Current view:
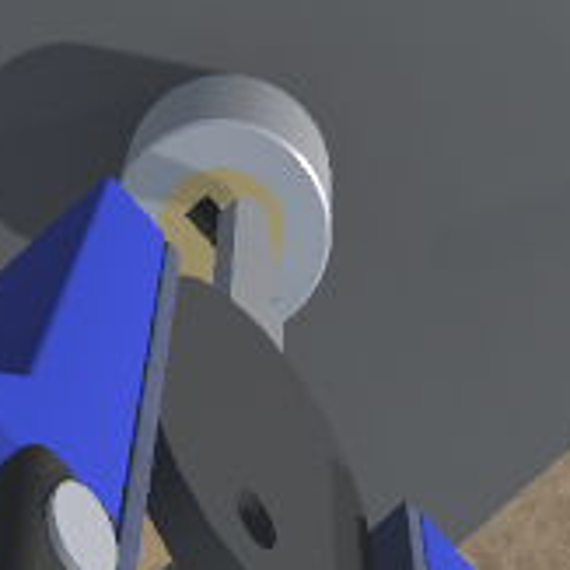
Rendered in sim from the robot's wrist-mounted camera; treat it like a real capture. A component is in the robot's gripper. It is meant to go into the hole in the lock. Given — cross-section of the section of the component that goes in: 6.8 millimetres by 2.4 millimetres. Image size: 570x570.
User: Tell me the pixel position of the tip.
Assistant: [252, 213]

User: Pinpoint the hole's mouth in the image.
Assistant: [220, 231]

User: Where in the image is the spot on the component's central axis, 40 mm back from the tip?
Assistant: [237, 535]

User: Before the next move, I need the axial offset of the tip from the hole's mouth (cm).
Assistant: 0.22 cm

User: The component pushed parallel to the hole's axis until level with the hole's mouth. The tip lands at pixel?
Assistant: [253, 202]

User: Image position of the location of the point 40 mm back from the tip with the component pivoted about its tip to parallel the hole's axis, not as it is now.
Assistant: [225, 522]

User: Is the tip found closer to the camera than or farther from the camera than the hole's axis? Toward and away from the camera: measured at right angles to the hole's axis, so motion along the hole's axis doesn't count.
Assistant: closer

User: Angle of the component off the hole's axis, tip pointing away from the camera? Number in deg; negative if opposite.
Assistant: -1

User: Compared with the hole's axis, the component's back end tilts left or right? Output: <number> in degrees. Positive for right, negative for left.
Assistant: 1

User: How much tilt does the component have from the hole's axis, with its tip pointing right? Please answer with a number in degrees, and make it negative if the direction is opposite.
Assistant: -1

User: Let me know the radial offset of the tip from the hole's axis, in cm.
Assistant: 0.45 cm
